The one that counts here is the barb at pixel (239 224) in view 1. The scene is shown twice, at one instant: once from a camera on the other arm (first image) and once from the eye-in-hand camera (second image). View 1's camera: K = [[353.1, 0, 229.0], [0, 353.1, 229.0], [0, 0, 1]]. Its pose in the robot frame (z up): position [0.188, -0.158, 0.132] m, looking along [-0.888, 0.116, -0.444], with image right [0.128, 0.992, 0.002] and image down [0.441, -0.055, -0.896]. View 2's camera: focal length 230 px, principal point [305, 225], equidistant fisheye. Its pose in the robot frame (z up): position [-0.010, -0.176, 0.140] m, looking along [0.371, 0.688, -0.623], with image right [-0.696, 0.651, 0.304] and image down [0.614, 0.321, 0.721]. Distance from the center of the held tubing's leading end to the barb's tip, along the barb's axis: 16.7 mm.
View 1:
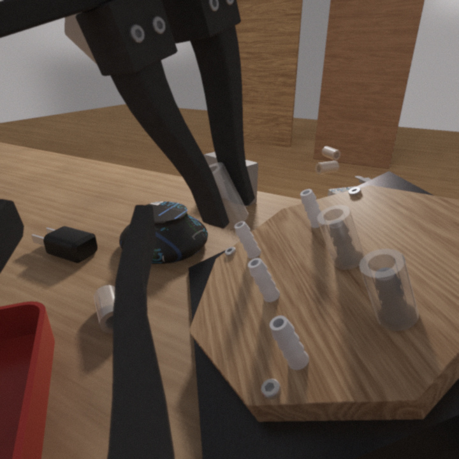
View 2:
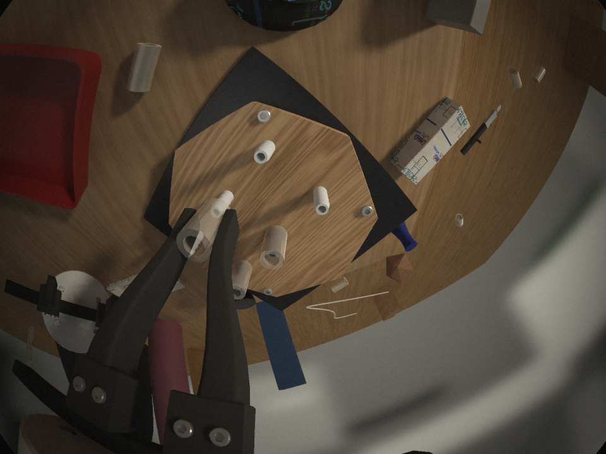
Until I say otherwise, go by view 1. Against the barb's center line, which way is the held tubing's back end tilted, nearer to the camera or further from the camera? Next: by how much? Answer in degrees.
1° further
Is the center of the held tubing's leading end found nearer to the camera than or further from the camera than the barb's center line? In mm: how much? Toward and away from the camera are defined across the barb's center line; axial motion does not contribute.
26.4 mm nearer
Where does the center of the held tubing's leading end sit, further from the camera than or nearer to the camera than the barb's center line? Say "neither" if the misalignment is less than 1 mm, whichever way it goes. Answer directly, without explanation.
Nearer
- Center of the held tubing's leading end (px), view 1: [234, 220]
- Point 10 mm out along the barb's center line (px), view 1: [231, 209]
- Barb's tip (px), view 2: [260, 157]
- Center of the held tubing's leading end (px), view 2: [216, 212]
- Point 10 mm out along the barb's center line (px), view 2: [256, 163]
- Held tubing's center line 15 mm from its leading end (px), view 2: [204, 230]
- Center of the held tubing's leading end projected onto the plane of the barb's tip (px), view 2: [228, 196]
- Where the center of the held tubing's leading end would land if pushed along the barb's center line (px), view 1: [249, 248]
